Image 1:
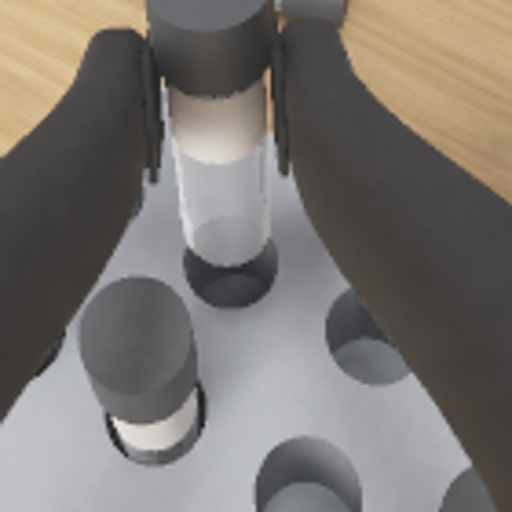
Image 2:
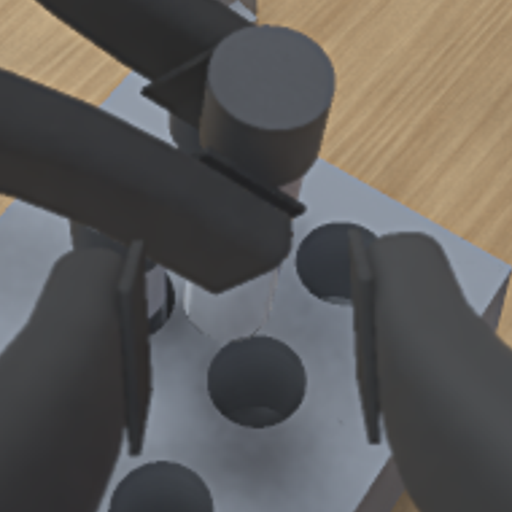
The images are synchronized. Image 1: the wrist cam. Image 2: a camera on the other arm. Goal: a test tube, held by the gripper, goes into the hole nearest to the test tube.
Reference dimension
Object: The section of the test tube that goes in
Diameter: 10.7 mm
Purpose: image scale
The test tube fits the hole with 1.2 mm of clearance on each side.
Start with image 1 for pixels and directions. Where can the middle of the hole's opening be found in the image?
[230, 261]
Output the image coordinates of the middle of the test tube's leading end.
[227, 228]
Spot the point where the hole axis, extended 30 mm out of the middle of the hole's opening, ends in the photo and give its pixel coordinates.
[220, 160]
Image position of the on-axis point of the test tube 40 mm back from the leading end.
[211, 28]
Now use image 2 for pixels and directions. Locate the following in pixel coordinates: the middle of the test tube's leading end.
[226, 305]
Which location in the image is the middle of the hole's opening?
[256, 380]
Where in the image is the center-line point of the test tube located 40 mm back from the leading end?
[263, 120]
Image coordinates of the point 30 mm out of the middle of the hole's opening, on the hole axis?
[260, 262]
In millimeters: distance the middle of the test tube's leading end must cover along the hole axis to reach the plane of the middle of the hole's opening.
19.6 mm
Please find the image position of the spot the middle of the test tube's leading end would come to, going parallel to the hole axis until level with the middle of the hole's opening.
[226, 379]
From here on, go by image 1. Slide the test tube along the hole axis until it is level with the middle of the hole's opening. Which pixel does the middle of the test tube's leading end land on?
[233, 290]
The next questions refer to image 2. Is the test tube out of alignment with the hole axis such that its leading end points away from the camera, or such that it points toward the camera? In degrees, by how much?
Away, 1 deg
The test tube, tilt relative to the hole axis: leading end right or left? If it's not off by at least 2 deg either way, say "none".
Left
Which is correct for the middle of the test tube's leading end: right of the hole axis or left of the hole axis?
Left
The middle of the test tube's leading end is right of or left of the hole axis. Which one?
Left
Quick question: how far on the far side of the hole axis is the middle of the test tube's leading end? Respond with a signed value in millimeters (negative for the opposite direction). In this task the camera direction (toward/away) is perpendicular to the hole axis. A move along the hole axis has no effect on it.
0.1
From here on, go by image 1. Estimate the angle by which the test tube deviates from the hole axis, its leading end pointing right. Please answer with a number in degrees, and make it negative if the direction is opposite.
-1
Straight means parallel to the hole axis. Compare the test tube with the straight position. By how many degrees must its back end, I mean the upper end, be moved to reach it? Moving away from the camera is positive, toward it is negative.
-5°
